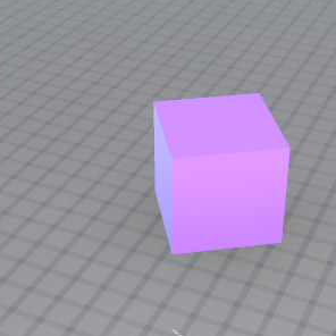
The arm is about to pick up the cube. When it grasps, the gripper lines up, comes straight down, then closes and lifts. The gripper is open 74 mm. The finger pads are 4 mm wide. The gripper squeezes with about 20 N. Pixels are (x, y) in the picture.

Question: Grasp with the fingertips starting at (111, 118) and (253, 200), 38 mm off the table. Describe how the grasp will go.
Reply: It slips out as the fingers close.
